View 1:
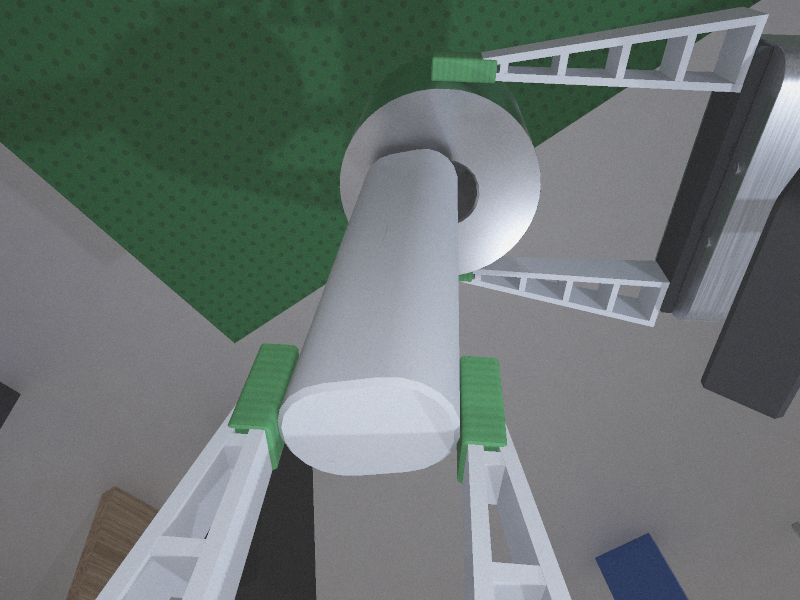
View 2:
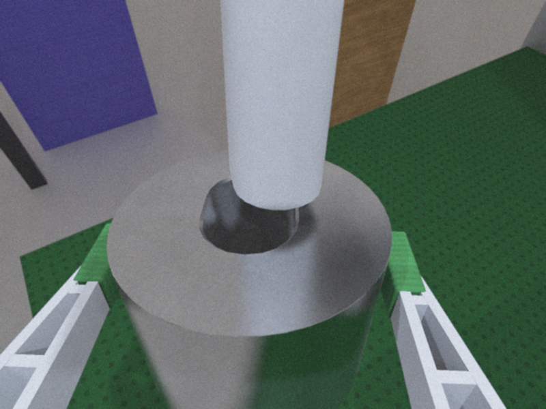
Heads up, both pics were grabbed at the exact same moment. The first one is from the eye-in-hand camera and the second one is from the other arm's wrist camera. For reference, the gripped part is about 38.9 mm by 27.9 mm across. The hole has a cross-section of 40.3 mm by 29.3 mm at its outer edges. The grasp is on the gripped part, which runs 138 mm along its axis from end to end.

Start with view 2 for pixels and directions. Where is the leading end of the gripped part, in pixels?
(273, 177)
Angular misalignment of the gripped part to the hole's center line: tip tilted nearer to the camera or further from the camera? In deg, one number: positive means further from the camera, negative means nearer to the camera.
-0.7
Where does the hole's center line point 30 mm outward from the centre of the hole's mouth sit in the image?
(247, 122)
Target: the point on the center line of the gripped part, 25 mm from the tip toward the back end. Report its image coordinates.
(275, 104)
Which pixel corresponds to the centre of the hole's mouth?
(250, 208)
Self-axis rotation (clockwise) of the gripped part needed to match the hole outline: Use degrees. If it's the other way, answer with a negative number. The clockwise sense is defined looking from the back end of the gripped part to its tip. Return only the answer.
+13.7
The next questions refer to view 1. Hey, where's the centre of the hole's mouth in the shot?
(430, 193)
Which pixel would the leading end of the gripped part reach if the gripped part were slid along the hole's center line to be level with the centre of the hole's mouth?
(411, 176)
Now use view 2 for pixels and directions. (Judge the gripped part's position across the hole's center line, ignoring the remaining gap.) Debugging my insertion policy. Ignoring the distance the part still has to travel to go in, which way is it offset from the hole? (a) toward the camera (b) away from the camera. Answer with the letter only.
b
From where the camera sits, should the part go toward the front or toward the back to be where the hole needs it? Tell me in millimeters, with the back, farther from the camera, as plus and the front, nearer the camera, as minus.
-7.9 mm
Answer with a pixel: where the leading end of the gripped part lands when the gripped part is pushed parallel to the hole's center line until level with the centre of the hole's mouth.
(273, 193)
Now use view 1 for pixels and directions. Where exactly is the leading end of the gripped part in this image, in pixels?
(411, 183)
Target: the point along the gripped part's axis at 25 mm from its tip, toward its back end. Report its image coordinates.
(406, 208)
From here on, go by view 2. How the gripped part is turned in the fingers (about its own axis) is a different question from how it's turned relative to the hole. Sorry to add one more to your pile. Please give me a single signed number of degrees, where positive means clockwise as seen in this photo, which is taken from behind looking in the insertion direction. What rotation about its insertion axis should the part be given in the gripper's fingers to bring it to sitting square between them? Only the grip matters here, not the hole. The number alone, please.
13.7
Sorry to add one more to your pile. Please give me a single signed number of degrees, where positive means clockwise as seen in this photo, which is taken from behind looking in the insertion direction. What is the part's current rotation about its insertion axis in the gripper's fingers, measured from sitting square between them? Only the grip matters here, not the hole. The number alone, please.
-13.7
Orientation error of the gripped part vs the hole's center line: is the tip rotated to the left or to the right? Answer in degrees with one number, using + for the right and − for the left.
-1.2
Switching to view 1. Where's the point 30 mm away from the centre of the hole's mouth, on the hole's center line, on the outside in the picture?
(428, 225)
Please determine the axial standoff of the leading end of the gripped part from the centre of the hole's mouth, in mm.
6.7
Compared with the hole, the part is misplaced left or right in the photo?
Left
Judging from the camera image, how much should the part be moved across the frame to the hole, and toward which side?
8.7 mm toward the right
